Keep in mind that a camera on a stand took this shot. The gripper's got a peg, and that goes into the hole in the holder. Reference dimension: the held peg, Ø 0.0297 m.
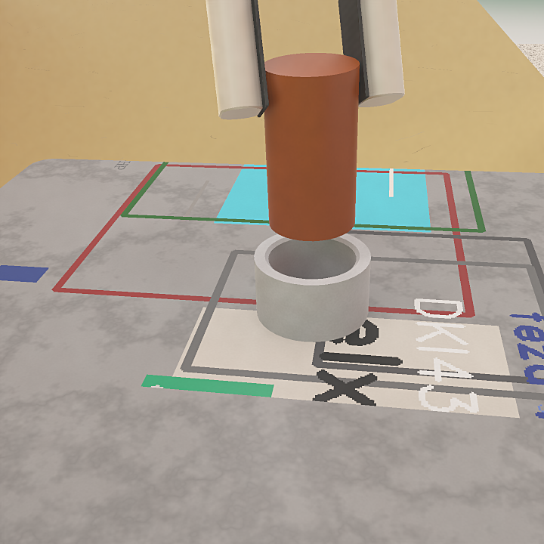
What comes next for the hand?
It's lined up and straight, so slide it straight in.
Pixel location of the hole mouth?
[312, 254]
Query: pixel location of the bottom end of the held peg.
[311, 220]
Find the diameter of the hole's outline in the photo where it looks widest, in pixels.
88 px
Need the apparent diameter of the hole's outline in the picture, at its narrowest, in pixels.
43 px
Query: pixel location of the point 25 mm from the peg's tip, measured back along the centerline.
[311, 152]
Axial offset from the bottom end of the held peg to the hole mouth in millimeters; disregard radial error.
13 mm
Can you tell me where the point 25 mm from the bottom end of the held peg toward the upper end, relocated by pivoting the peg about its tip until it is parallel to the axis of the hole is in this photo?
[311, 151]
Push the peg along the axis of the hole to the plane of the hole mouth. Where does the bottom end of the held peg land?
[311, 254]
